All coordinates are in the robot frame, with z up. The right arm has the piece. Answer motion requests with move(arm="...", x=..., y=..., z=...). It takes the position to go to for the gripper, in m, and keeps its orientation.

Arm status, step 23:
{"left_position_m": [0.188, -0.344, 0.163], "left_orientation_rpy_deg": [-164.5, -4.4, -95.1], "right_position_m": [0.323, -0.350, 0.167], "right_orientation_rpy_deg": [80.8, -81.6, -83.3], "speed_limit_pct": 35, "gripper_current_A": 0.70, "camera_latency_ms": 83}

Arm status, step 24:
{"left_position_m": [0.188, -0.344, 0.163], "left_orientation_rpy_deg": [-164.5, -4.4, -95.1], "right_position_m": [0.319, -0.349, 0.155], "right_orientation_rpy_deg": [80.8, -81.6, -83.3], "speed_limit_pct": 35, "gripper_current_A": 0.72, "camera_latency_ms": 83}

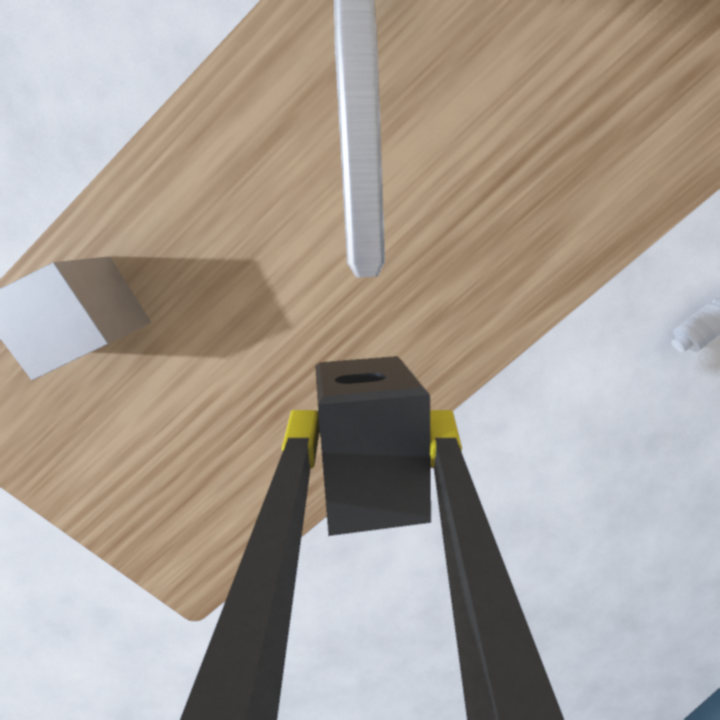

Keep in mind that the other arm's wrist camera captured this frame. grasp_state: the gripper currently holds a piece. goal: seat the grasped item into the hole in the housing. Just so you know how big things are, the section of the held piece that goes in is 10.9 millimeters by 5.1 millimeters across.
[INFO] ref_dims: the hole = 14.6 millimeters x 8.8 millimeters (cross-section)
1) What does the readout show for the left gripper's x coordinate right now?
0.188

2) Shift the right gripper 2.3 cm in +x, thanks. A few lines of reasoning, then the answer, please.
Now at [0.319, -0.349, 0.155]
Move by [0.023, 0.000, 0.000]
x: 0.319 + 0.023 = 0.342
y: -0.349 + 0.000 = -0.349
z: 0.155 + 0.000 = 0.155
=> move(arm="right", x=0.342, y=-0.349, z=0.155)

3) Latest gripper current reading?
0.72 A
